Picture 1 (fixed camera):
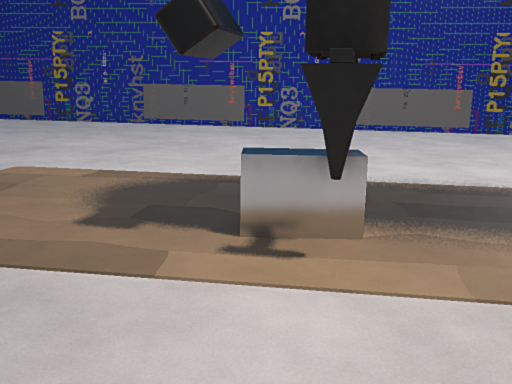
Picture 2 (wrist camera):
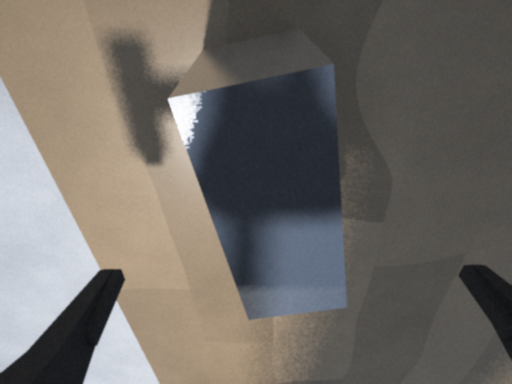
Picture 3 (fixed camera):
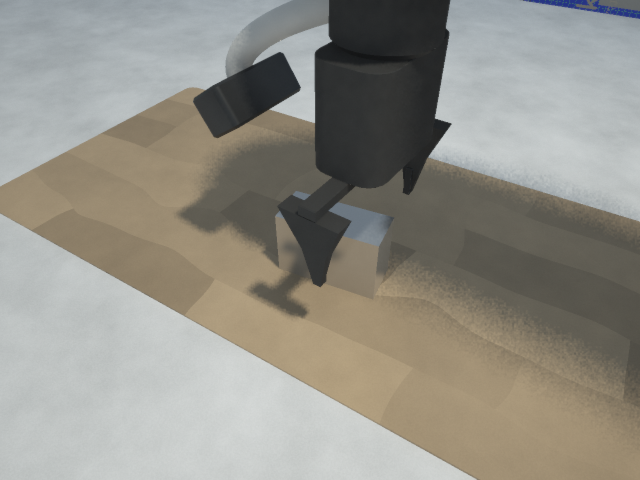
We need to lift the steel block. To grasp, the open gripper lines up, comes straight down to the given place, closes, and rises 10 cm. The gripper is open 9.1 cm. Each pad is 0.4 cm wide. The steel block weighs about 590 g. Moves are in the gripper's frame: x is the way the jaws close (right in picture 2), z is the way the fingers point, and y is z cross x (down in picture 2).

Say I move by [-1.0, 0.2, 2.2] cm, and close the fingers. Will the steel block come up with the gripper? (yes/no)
yes
